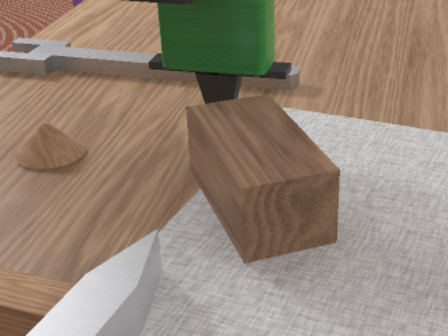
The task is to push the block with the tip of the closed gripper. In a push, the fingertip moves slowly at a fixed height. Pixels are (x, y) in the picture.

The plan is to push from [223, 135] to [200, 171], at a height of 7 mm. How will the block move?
It slides, and turns counterclockwise by about 15° (seen from above).
